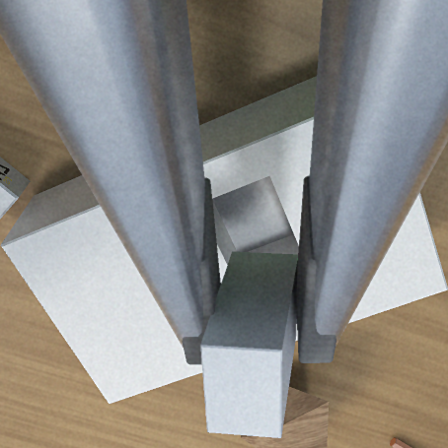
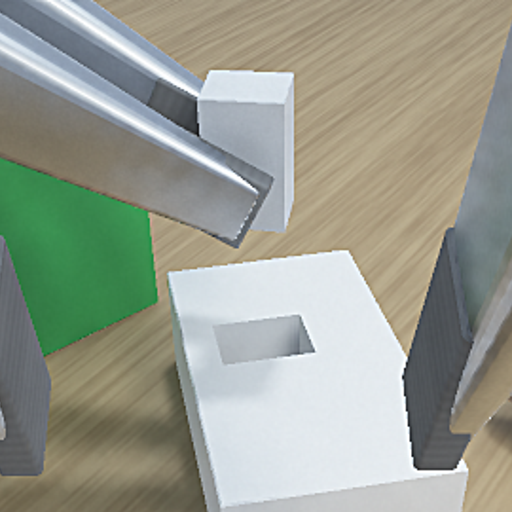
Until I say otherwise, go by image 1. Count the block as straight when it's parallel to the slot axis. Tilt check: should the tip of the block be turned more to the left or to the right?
left
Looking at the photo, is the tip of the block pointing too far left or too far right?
It's pointing too far right.
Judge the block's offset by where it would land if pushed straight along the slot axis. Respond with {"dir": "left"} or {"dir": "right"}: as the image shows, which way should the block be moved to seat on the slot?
{"dir": "left"}
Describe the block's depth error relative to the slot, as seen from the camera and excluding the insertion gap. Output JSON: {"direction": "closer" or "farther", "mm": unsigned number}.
{"direction": "closer", "mm": 2.9}
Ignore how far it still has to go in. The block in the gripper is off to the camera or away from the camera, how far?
To the camera, 2.9 mm.
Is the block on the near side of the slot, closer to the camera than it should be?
Yes
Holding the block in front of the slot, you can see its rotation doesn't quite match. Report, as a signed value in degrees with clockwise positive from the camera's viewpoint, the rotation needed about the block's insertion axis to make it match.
-21 degrees
